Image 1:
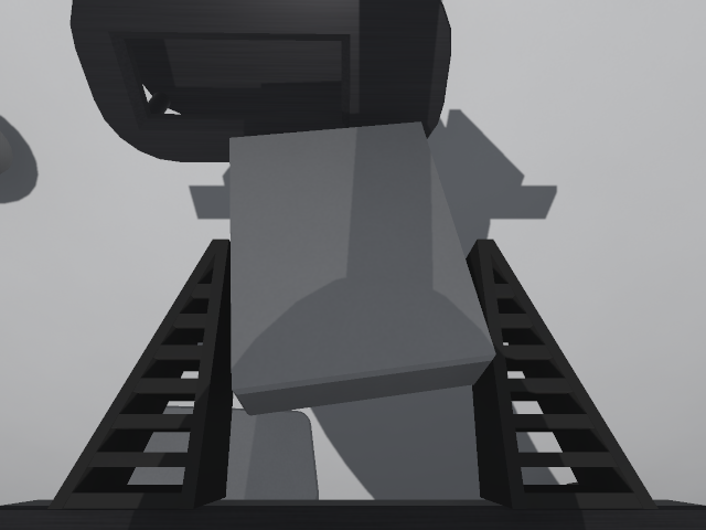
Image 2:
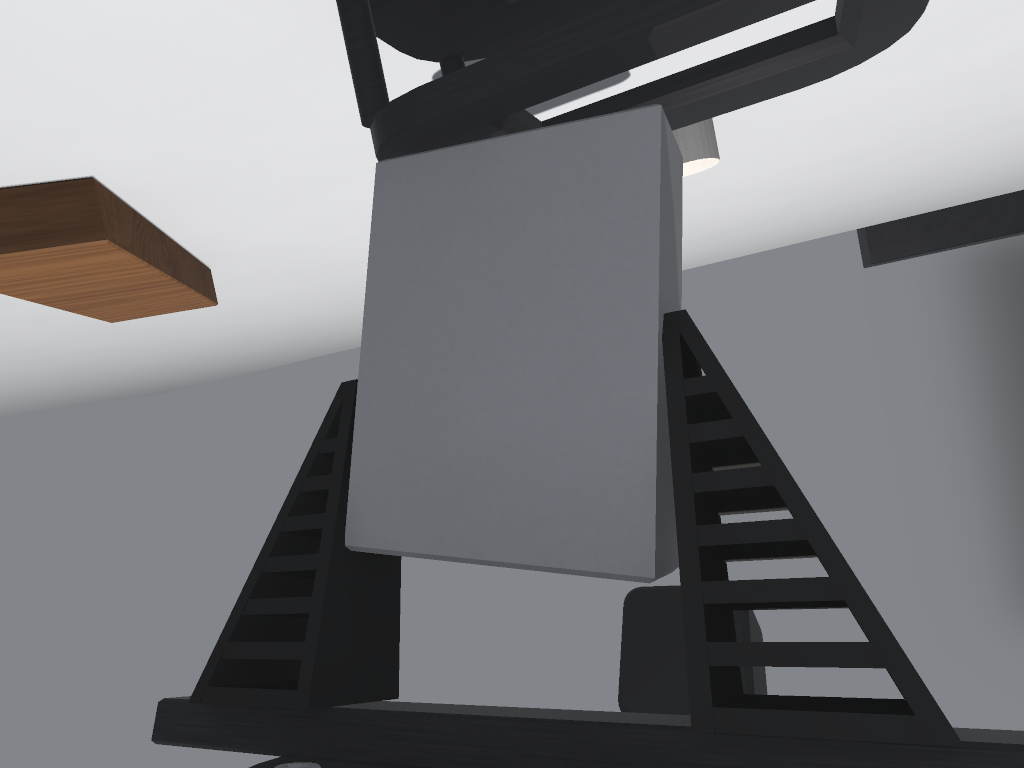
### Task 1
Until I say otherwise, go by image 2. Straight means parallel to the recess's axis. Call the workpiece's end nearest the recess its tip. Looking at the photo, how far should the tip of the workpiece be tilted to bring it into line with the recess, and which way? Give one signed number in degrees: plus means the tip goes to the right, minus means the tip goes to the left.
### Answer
-11.5°
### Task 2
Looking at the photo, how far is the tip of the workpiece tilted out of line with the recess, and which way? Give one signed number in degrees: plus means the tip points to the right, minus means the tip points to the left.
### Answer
11.5°
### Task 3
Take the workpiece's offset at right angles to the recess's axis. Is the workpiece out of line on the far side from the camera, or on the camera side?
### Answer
On the camera side, 7.9 mm.
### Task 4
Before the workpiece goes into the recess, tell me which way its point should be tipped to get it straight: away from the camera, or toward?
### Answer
Toward
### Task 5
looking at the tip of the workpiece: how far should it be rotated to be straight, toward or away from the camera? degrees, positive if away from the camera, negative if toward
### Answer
-13.6°
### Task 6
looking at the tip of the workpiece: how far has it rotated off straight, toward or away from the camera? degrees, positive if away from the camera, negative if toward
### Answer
+13.6°
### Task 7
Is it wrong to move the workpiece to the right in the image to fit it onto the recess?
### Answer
No
